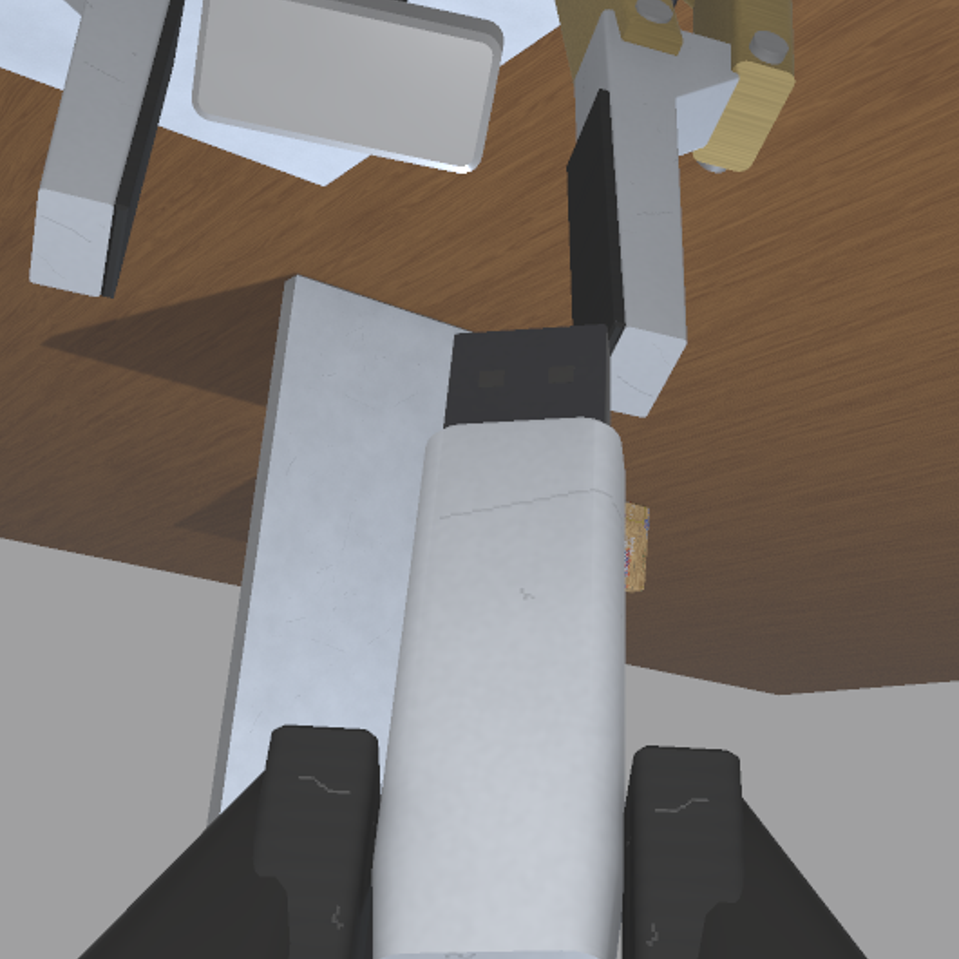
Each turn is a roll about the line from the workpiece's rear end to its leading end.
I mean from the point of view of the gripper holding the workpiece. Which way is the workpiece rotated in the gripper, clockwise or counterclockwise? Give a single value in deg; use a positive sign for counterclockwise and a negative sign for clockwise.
9.7

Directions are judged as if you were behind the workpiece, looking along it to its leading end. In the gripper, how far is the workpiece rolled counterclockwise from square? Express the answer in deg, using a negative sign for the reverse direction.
9.7

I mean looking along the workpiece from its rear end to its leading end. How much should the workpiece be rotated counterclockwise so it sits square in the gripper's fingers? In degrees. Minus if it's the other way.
-9.7

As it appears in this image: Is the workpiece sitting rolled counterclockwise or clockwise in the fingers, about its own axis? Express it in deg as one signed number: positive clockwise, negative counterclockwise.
-9.7
